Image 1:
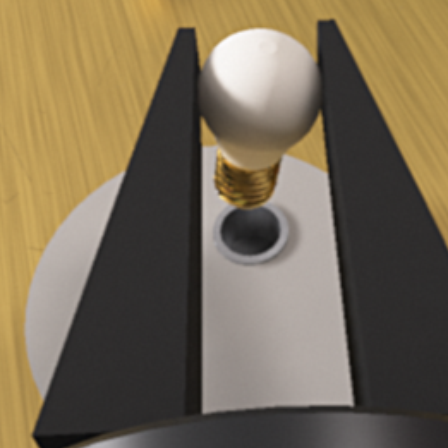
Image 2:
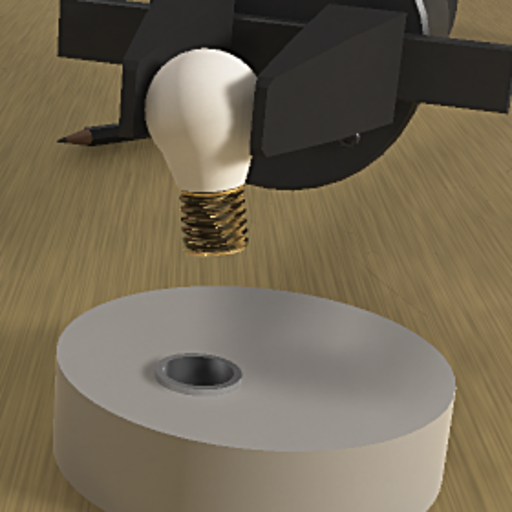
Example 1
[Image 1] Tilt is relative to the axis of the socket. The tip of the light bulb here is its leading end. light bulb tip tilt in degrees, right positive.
-9

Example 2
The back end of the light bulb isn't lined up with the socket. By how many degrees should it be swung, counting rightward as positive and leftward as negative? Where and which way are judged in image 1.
-9°

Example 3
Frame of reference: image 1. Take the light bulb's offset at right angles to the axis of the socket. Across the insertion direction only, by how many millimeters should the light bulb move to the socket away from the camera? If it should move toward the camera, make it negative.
+4.9 mm
